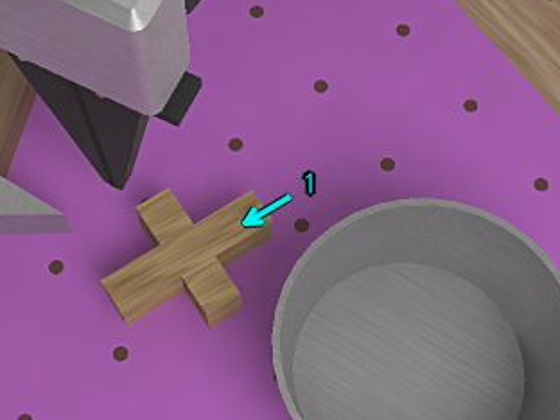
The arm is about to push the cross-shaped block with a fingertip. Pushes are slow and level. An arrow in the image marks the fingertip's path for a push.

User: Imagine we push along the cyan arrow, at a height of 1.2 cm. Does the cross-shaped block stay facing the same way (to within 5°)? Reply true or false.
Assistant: true
